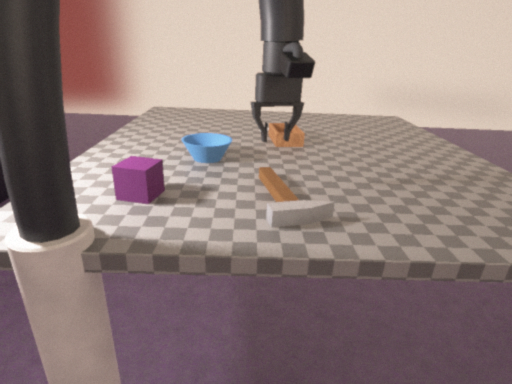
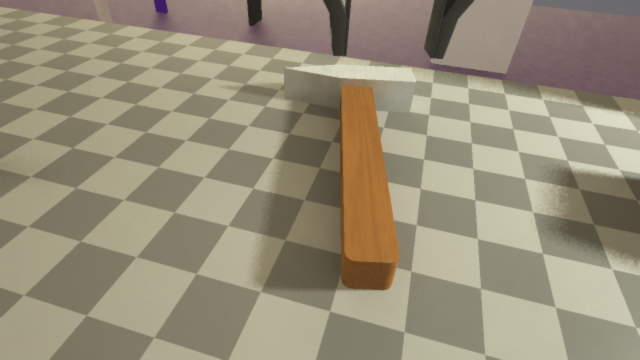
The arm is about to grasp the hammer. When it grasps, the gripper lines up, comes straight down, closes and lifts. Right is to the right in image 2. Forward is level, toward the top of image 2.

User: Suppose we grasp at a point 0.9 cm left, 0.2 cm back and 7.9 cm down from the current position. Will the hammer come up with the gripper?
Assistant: No
